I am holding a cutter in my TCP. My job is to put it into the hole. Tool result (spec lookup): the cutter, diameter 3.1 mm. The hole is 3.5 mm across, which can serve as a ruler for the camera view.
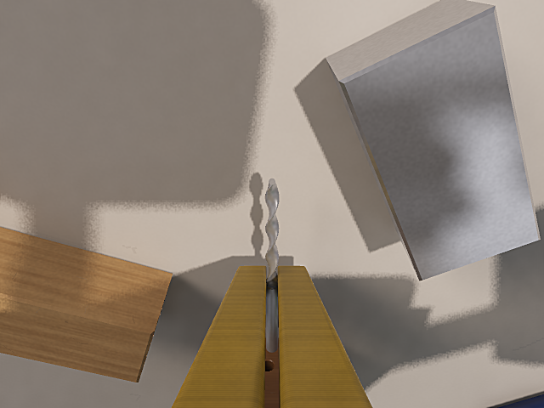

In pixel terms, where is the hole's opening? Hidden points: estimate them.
[267, 365]

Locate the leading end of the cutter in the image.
[271, 348]

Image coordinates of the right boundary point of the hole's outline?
[274, 365]

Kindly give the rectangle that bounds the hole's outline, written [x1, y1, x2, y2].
[261, 360, 274, 370]

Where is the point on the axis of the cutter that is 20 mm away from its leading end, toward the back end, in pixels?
[271, 291]

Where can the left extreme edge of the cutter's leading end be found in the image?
[266, 348]

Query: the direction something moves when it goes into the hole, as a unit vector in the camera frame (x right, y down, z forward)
[0.00, 0.86, 0.51]

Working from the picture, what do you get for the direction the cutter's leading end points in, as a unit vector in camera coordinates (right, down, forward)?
[0.00, 0.86, 0.51]

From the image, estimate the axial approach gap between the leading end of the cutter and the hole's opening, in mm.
7.1

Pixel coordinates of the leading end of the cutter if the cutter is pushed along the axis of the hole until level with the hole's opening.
[271, 366]

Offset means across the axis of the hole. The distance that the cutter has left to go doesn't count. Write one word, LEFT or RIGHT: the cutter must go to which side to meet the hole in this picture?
LEFT

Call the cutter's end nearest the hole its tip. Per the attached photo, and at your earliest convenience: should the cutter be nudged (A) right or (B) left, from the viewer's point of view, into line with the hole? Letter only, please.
B

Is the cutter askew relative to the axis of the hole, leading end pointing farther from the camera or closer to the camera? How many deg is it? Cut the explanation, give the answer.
0.0°

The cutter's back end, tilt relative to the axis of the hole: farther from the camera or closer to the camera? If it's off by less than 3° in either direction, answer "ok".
ok

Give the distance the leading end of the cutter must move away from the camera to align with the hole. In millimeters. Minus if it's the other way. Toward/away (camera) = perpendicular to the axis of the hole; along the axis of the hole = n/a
0.2
